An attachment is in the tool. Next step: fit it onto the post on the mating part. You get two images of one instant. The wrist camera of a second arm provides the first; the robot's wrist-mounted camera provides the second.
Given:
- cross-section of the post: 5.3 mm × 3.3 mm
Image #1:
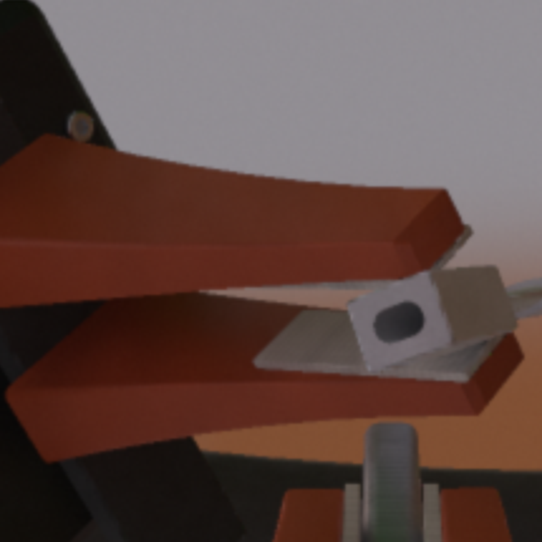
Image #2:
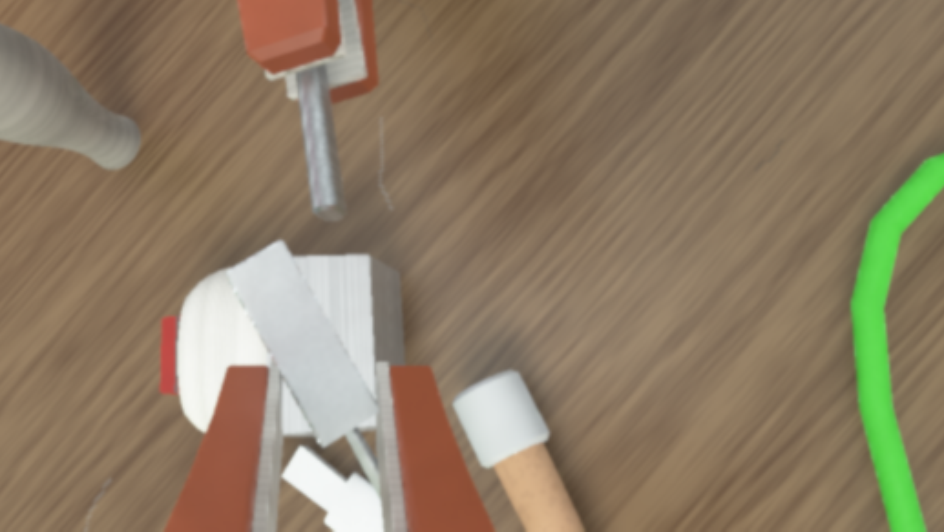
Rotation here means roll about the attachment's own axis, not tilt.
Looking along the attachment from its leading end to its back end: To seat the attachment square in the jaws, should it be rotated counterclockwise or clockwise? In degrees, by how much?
5.2 degrees clockwise
